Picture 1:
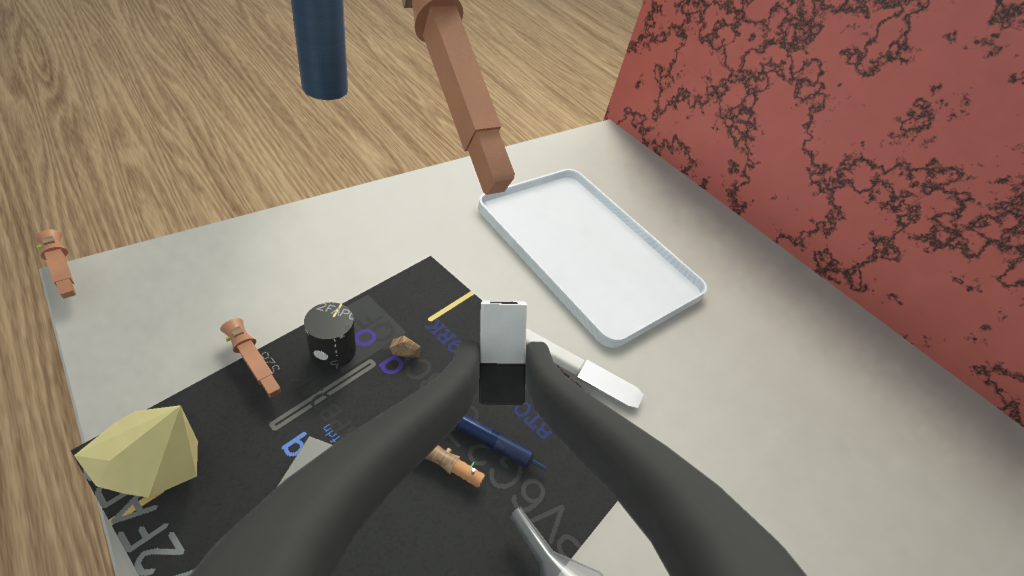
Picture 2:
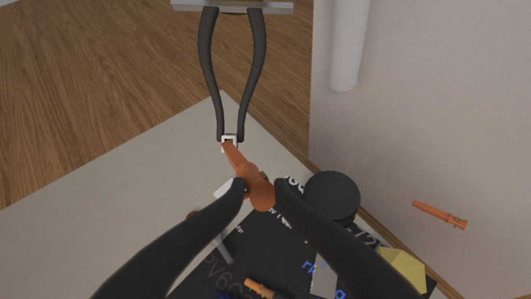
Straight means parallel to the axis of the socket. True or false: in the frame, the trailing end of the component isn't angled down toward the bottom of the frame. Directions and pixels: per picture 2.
False

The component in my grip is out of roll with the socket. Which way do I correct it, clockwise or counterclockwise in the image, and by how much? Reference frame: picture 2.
Clockwise, by 22°.

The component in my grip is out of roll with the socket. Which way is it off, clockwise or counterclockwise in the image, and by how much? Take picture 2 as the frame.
Counterclockwise, by 22°.

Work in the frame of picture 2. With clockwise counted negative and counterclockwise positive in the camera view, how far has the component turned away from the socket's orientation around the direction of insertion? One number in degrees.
+22°

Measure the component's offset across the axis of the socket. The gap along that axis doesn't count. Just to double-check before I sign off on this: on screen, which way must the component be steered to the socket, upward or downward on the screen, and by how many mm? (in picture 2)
Downward, 2.4 mm

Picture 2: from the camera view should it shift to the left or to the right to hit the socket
to the left

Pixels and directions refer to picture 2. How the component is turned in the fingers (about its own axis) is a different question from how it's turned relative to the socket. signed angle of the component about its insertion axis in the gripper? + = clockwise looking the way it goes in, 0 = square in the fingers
-20°

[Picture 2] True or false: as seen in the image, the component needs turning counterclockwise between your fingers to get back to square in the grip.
False

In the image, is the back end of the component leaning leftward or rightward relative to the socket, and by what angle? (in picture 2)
Rightward, 20°

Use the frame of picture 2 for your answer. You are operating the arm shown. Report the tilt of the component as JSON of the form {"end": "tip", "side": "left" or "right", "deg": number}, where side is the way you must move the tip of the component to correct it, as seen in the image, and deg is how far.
{"end": "tip", "side": "right", "deg": 20}

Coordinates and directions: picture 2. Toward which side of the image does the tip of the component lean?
Left
